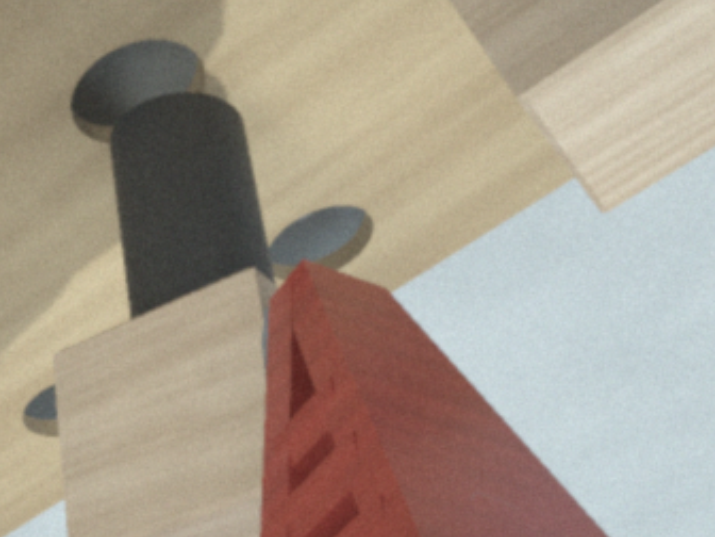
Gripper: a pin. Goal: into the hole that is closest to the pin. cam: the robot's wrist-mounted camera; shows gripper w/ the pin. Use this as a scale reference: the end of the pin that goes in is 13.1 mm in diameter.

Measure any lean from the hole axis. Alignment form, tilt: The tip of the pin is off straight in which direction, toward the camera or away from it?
The tip is off straight by 2° toward the camera.

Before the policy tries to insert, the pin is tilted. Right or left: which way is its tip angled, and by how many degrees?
Right, 11 degrees

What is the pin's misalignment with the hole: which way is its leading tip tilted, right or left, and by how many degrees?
Right, 11 degrees

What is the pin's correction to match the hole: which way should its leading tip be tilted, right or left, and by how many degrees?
Left, 11 degrees

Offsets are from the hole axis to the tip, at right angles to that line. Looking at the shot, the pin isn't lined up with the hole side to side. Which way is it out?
Right

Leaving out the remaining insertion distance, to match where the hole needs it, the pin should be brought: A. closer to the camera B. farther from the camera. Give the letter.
A

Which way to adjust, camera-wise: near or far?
Near.
